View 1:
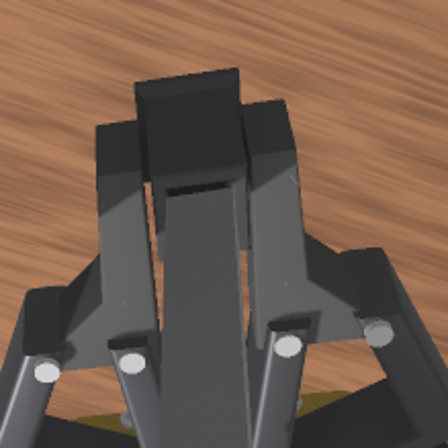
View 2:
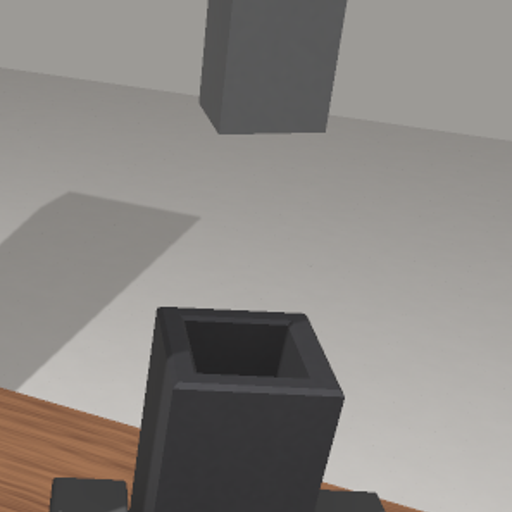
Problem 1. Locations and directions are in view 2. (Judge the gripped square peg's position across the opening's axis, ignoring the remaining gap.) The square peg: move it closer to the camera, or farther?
Closer
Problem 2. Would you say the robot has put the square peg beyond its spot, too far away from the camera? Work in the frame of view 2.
Yes
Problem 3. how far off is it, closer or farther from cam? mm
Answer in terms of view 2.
farther, 7.5 mm
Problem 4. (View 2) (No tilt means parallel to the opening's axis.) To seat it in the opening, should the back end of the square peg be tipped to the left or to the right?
right
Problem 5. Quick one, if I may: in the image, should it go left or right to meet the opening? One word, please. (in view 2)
right
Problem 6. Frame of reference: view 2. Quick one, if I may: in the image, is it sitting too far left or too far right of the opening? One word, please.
left
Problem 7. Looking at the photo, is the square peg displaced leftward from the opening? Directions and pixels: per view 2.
Yes
